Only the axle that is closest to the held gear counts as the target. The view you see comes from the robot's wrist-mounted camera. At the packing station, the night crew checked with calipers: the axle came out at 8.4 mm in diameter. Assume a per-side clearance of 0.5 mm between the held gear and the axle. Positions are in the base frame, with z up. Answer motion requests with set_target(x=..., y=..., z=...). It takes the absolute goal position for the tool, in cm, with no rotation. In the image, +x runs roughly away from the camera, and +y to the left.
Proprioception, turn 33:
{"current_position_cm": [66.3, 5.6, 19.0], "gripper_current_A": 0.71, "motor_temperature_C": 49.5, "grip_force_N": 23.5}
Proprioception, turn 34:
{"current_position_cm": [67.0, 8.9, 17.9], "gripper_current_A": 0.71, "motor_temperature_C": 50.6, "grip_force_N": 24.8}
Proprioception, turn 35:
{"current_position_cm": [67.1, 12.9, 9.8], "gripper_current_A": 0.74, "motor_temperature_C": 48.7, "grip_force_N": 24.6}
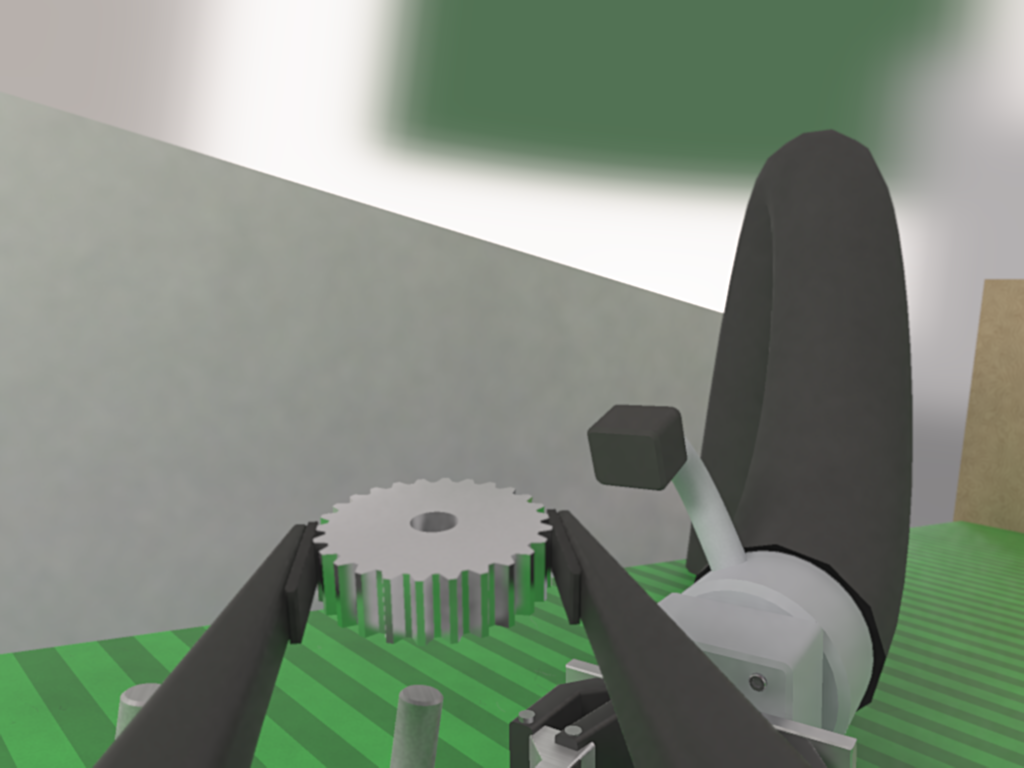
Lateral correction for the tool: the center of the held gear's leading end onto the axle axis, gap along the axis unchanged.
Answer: set_target(x=66.8, y=12.9, z=9.8)
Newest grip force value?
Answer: 24.6 N
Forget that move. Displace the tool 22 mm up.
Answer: set_target(x=67.1, y=12.9, z=12.0)
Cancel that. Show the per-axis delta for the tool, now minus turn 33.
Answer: [0.8, 7.3, -9.2]
